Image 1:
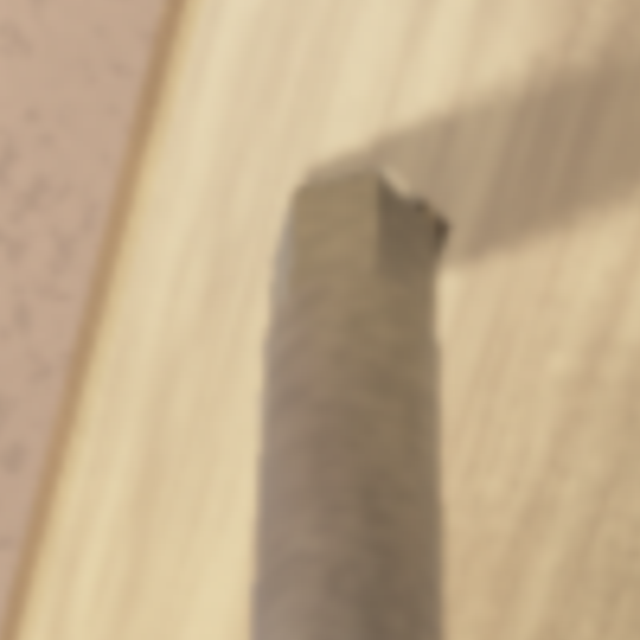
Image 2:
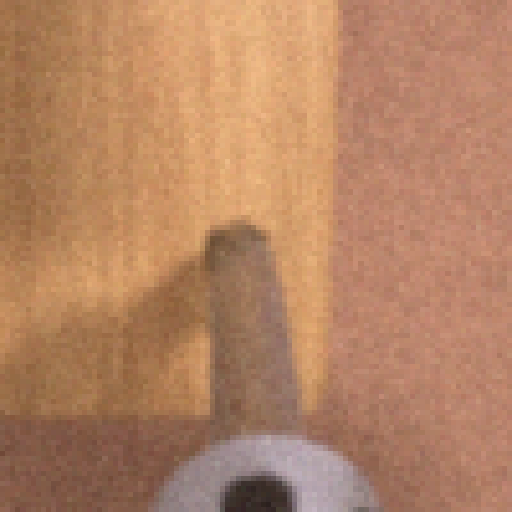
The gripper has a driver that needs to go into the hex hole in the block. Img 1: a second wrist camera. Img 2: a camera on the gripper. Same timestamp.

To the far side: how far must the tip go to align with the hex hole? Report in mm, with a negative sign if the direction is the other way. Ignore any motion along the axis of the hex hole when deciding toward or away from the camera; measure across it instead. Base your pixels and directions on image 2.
-0.9
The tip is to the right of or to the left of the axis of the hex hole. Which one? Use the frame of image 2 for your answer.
right
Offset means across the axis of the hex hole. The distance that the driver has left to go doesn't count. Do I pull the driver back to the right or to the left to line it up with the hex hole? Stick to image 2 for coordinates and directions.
left
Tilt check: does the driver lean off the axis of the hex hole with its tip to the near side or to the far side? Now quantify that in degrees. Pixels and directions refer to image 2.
0 deg
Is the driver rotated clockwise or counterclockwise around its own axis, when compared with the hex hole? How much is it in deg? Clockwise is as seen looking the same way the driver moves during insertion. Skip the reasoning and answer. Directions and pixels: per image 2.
0 deg
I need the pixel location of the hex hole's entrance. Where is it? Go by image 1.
(362, 245)
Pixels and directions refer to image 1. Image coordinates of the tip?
(353, 239)
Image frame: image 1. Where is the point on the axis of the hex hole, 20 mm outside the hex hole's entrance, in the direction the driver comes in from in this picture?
(359, 476)
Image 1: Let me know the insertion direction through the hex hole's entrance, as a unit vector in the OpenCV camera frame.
[0.02, -0.67, 0.75]
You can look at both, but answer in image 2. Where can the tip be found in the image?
(243, 262)
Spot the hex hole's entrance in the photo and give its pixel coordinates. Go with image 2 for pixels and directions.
(237, 253)
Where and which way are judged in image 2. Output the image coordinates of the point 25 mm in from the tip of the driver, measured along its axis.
(250, 348)
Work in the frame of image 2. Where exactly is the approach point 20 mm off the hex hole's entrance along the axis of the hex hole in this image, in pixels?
(241, 316)
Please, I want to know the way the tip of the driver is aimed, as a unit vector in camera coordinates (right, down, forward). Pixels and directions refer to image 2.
[0.00, -0.29, 0.96]
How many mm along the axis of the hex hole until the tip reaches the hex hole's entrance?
1.2 mm
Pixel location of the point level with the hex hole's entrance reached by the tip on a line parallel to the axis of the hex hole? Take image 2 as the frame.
(242, 259)
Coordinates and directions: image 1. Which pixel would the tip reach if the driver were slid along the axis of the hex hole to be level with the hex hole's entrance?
(353, 227)
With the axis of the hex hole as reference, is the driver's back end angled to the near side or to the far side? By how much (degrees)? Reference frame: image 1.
0 deg
